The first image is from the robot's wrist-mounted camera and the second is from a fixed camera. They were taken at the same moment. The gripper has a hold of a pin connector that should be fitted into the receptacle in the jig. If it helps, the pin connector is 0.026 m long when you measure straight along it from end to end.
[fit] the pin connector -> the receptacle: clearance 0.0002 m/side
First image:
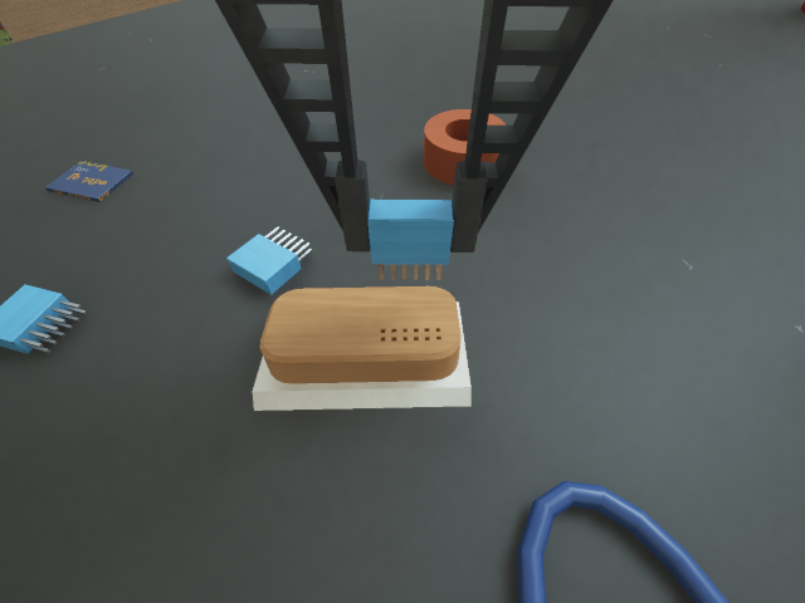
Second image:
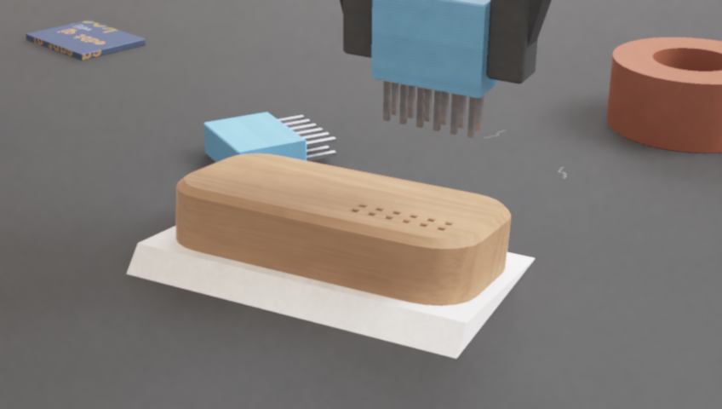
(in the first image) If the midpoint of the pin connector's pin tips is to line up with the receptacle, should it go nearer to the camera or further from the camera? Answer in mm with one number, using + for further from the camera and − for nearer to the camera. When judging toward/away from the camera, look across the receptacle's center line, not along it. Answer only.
-11
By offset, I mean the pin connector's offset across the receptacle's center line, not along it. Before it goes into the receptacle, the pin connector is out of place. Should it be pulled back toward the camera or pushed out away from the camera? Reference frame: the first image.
Pulled back
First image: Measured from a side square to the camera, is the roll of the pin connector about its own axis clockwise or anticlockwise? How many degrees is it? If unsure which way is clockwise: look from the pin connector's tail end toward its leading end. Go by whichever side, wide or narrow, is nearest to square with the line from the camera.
0.0°
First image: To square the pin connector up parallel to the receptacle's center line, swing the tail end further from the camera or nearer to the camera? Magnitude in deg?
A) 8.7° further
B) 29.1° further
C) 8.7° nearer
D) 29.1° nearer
A
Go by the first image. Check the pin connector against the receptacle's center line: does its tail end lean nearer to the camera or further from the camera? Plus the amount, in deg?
8.7° nearer
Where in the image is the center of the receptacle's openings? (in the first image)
(410, 334)
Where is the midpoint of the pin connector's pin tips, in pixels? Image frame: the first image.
(410, 274)
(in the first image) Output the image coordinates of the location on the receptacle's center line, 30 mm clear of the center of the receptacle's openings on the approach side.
(409, 259)
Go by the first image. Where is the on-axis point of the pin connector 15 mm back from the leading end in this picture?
(410, 239)
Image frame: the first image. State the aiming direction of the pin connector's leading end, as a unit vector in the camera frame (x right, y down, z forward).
[0.00, 0.60, 0.80]
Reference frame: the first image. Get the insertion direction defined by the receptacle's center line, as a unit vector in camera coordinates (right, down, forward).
[0.01, 0.71, 0.70]
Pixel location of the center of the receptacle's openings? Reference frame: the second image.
(400, 216)
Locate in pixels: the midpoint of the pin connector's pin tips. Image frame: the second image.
(432, 125)
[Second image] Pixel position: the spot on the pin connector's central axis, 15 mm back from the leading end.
(434, 49)
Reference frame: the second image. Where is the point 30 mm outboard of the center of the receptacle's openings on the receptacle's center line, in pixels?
(412, 56)
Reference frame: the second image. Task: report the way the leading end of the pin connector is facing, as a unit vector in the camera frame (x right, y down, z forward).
[-0.01, 0.90, 0.44]
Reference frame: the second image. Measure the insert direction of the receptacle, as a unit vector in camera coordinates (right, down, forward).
[-0.06, 0.95, 0.30]
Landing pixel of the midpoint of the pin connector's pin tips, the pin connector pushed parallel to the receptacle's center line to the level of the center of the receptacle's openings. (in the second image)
(425, 201)
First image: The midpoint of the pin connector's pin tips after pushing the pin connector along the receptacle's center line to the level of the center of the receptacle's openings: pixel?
(410, 308)
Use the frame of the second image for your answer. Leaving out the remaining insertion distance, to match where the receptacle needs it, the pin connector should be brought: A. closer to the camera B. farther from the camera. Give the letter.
A
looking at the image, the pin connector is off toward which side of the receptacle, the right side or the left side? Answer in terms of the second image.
the right side
